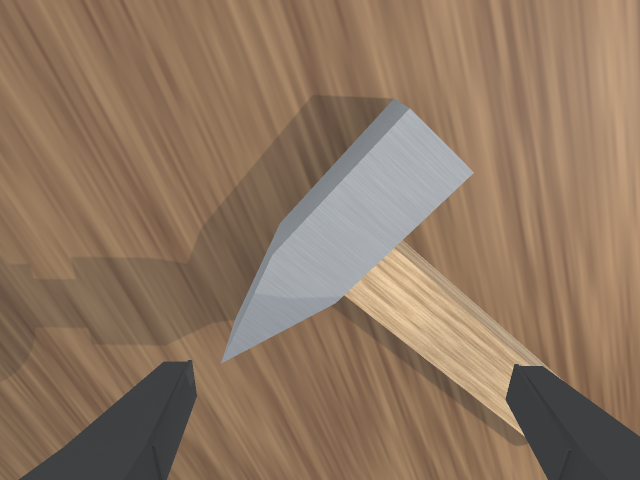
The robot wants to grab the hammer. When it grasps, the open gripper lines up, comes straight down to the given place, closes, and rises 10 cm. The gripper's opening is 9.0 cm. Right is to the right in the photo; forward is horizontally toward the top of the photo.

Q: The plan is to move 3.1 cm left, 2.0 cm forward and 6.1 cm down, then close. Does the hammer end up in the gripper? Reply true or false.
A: false

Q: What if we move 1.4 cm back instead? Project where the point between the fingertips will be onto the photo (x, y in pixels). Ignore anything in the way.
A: (350, 415)

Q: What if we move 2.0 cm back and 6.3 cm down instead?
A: (341, 312)
